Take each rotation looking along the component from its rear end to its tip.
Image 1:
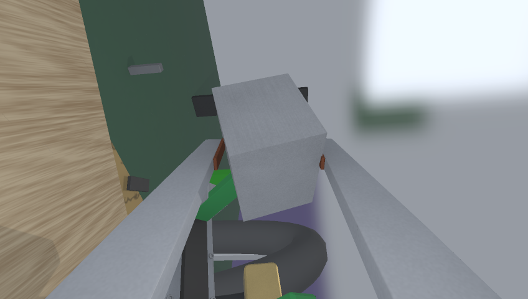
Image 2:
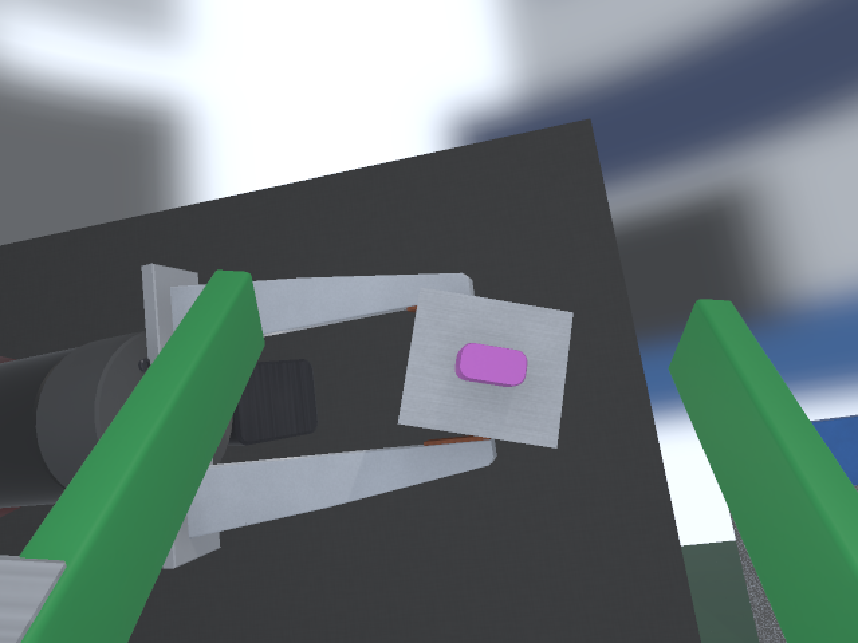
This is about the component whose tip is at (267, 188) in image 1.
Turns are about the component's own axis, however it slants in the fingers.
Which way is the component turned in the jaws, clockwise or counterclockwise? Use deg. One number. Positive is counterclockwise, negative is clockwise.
16
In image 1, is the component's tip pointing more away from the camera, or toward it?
Away
